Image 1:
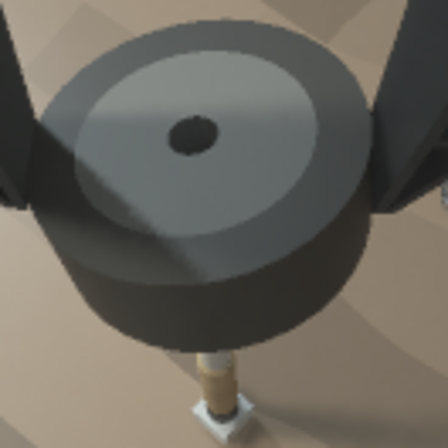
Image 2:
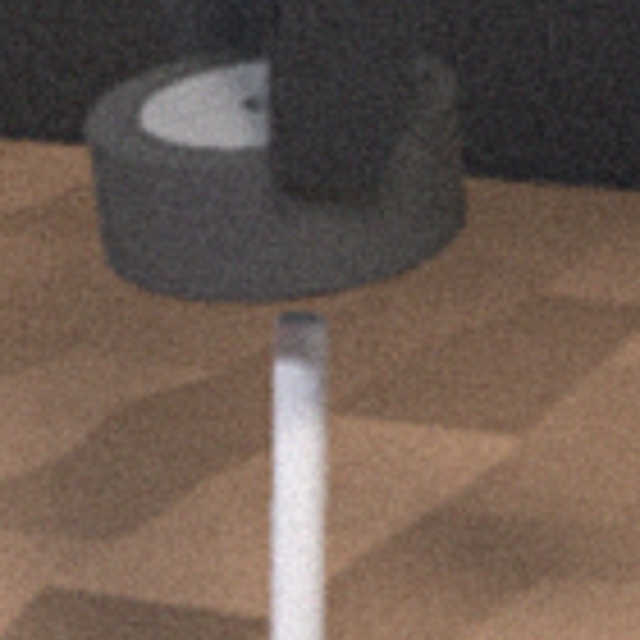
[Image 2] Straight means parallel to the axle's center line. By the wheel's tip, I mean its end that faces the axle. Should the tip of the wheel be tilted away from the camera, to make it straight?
No

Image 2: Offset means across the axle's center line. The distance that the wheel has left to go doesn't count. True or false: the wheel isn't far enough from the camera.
False

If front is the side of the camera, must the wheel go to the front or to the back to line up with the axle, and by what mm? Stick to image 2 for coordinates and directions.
To the front, 2 mm.

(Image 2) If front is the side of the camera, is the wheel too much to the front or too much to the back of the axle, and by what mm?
Too much to the back, 2 mm.

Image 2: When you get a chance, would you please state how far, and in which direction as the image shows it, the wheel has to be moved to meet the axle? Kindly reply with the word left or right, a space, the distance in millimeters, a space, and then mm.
right 2 mm

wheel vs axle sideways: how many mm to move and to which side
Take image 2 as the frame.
2 mm, right

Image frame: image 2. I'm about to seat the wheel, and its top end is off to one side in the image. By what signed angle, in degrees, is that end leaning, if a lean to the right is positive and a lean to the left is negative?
-6°

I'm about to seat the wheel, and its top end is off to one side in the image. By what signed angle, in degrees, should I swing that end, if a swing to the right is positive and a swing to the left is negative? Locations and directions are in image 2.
6°
